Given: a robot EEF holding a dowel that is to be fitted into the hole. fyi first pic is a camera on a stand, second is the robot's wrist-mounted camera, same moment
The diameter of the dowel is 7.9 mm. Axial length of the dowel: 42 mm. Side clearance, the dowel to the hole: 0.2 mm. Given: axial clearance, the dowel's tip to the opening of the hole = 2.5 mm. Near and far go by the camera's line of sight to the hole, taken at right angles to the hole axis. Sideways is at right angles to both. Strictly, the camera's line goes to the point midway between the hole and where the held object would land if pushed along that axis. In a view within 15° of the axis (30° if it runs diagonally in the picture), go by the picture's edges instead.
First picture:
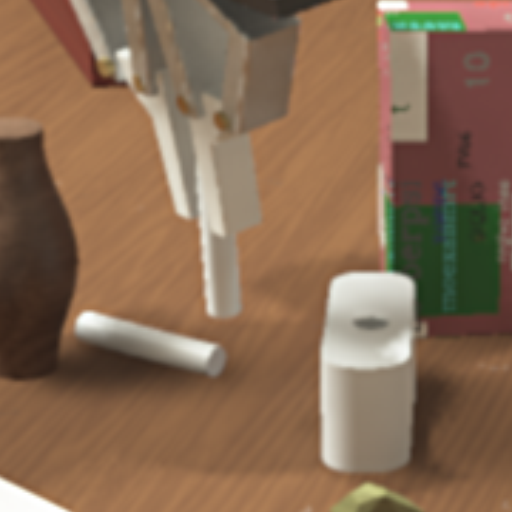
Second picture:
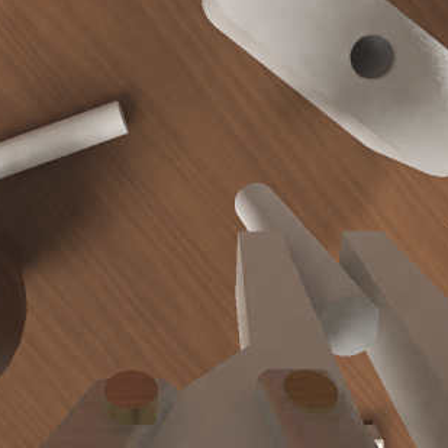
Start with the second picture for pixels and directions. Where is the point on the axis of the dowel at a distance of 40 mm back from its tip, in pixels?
(343, 317)
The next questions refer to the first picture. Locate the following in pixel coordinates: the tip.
(224, 309)
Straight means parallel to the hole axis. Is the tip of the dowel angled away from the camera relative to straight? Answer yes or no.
yes
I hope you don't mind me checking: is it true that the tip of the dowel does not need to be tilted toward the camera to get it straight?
No
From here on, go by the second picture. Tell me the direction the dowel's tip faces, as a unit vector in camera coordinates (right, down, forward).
[-0.10, -0.18, 0.98]
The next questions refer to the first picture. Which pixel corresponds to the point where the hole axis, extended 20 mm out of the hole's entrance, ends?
(370, 247)
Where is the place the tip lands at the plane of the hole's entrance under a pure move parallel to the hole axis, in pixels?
(225, 319)
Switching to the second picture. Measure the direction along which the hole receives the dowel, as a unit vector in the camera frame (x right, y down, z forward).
[0.00, -0.07, 1.00]
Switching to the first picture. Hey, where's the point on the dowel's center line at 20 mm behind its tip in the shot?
(219, 238)
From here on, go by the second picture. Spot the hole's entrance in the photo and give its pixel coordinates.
(373, 57)
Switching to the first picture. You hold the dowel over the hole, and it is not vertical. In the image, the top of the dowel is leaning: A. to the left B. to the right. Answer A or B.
A
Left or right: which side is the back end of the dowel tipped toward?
Left
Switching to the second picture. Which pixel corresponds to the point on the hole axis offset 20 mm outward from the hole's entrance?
(420, 57)
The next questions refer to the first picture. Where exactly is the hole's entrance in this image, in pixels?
(371, 322)
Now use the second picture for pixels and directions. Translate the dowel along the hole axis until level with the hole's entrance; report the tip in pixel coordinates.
(253, 199)
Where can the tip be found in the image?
(255, 202)
